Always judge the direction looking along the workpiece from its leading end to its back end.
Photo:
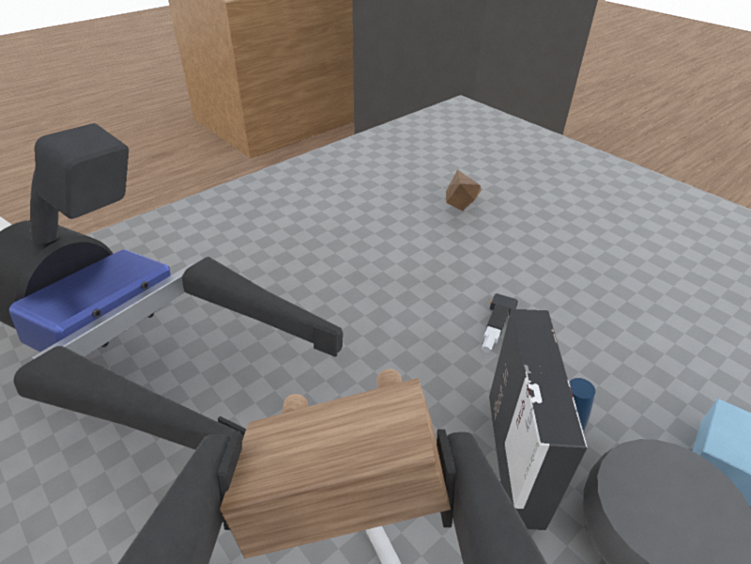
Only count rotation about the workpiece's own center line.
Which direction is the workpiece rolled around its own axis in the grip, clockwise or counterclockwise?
Clockwise
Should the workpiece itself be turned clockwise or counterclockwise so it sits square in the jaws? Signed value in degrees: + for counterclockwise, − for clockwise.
16
